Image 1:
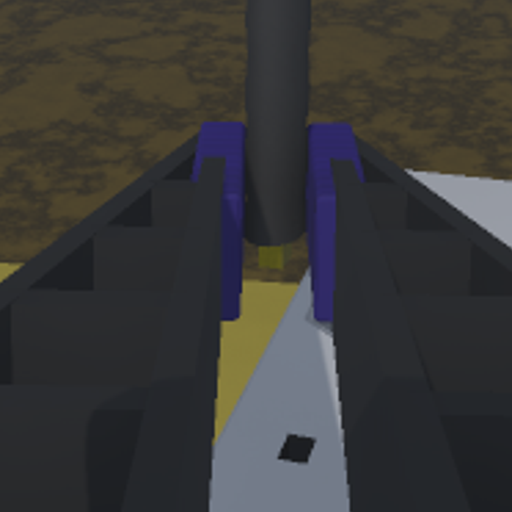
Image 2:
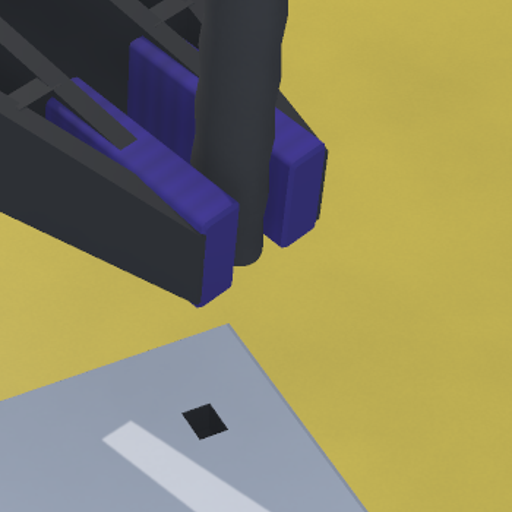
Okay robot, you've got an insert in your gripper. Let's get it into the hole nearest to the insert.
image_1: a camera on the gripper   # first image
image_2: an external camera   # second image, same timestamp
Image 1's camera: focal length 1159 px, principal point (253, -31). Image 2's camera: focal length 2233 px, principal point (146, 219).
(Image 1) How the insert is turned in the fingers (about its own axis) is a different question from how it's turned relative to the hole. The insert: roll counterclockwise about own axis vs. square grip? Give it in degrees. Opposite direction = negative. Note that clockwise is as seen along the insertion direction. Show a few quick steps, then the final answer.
Across its tip, its midline runs from (263, 259) to (287, 263)
Square in the fingers, that would run from (262, 261) to (287, 261)
So it's rolled about 17° clockwise
Answer: -17
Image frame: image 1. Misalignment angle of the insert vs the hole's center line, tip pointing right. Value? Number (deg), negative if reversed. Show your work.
Tip at (275, 261)
30 mm back along its center line: (278, 44)
If it were straight, that would be at (267, 52)
The difference has a component of 11.1 px right
At about 7.68 px/mm, that's 11.1 / 7.68 = 1.4 mm
Its upper end leans asin(1.4 / 30) = 3° that way, so its tip points left
Answer: -3
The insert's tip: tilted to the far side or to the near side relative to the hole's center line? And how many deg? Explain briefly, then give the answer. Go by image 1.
Tip at (275, 261)
30 mm back along its center line: (278, 44)
If it were straight, that would be at (267, 52)
The difference has a component of 9.3 px to the far side
At about 2.63 px/mm, that's 9.3 / 2.63 = 3.5 mm
Its upper end leans asin(3.5 / 30) = 7° that way, so its tip points to the near side
Answer: Near side, 7°
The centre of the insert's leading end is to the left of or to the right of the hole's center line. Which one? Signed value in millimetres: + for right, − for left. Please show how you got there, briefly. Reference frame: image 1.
Tip at (275, 261), hole at (297, 448)
Gap along the axis ≈ 29.2 mm
Pushed straight in, it lands at (281, 445)
Its miss has a component of 15.2 px left
Scale that way ≈ 7.03 px/mm
Offset = 15.2 / 7.03 = 2.2 mm
Answer: -2.2
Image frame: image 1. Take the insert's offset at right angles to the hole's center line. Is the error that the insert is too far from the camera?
Yes
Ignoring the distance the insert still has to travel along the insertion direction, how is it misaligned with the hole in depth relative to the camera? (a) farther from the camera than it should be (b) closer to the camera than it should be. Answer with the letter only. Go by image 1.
a
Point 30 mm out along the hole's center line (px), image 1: (291, 259)
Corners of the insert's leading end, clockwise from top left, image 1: (268, 253), (291, 256), (282, 269), (258, 266)
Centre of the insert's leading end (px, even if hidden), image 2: (222, 254)
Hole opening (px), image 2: (204, 421)
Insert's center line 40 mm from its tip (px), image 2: (243, 19)
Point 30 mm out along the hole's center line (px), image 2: (205, 254)
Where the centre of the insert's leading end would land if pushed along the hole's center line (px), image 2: (220, 416)
